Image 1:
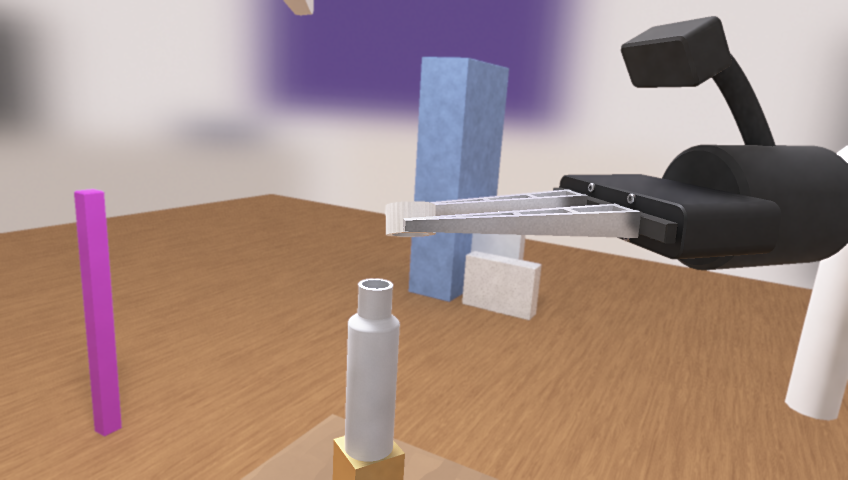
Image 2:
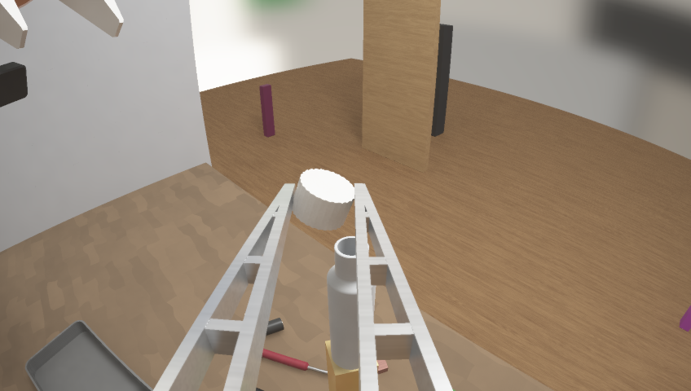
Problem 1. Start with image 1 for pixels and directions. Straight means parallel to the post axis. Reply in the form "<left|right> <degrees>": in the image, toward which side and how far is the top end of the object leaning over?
left 4

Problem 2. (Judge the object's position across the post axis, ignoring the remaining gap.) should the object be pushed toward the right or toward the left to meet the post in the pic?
toward the left

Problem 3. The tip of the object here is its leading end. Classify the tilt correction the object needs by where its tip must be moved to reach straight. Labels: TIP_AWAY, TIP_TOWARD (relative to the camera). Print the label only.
TIP_AWAY

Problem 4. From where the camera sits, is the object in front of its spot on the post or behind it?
in front

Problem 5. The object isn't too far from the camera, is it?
No, it isn't.

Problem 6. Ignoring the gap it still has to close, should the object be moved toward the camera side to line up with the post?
No
